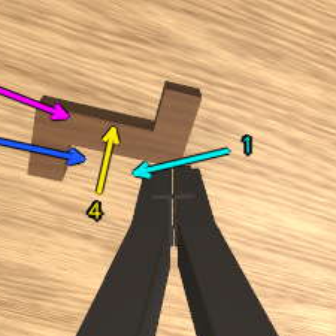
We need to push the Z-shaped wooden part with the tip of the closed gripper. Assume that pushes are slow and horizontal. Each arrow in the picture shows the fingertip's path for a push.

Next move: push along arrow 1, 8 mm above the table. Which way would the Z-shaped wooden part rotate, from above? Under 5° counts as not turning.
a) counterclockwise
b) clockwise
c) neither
b
